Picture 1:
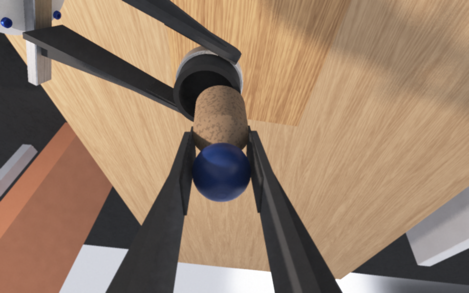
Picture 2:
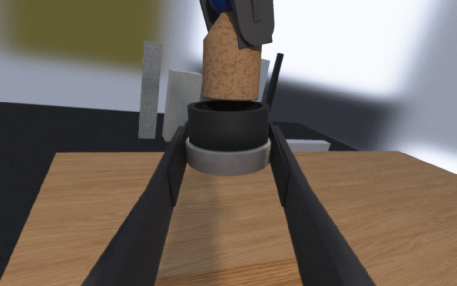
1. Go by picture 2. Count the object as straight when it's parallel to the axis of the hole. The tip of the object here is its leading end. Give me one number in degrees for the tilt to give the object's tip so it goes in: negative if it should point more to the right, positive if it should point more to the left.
-2°
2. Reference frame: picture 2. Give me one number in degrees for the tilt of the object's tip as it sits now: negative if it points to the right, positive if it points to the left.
+2°
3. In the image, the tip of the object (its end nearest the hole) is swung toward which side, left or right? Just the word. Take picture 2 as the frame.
left
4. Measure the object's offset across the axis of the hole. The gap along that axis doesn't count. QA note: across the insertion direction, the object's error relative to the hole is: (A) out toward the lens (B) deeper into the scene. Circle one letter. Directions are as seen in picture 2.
B
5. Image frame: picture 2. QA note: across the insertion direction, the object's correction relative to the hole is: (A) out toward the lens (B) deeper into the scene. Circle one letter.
A
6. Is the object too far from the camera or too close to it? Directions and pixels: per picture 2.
Too far from the camera, by 8 mm.
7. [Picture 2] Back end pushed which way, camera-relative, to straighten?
Toward the camera.
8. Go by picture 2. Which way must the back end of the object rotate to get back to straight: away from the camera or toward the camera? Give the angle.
Toward the camera, 4°
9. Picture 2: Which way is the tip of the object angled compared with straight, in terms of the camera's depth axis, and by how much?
Toward the camera, 4°
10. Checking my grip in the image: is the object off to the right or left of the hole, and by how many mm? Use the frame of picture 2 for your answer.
Right, 1 mm
